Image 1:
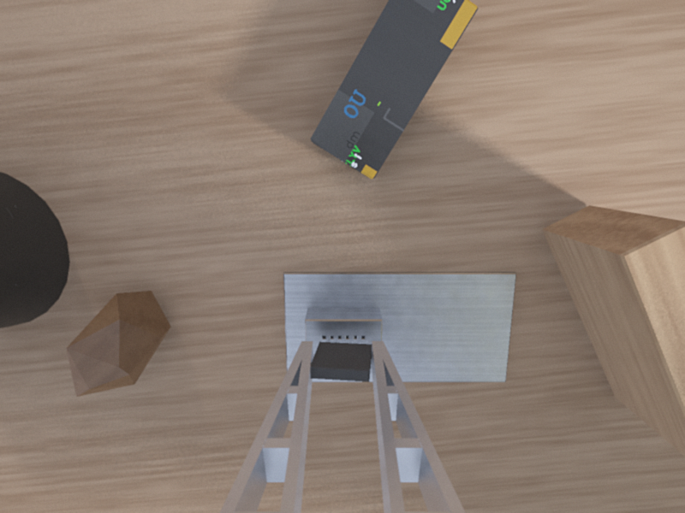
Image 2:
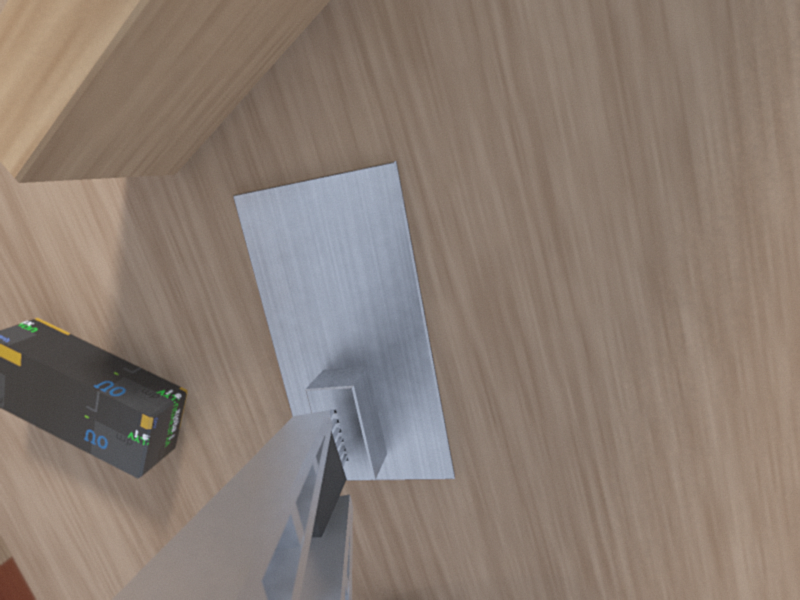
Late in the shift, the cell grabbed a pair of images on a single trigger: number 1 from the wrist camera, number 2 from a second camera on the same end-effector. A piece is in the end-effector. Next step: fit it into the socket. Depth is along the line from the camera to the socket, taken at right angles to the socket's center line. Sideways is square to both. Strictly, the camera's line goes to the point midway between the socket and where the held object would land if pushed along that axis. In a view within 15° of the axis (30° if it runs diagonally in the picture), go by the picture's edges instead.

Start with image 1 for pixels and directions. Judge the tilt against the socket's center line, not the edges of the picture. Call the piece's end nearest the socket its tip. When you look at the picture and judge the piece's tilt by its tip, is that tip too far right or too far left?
The tip is too far right.

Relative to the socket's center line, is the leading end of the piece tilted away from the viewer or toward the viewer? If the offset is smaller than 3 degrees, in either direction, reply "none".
none

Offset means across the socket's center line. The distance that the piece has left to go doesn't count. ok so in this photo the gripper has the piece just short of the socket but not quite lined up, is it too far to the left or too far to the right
too far to the right

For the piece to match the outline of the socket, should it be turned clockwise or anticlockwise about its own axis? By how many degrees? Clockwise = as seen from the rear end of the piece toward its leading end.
0 degrees

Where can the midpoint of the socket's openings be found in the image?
(343, 337)

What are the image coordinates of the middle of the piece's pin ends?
(347, 339)

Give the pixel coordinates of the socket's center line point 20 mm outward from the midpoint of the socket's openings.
(343, 367)

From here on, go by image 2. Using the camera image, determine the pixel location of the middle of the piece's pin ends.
(339, 433)

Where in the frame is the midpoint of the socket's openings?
(340, 436)

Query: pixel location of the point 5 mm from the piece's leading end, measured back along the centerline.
(332, 447)

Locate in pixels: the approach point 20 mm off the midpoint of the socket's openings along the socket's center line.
(304, 491)

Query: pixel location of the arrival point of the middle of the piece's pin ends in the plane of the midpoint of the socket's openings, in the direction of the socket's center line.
(340, 431)

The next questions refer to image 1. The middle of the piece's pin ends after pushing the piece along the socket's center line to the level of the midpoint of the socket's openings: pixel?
(347, 338)

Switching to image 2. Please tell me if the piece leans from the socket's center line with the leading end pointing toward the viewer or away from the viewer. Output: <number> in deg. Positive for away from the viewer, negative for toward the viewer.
-5

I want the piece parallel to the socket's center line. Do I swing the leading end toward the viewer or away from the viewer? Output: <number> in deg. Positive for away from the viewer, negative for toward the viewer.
5
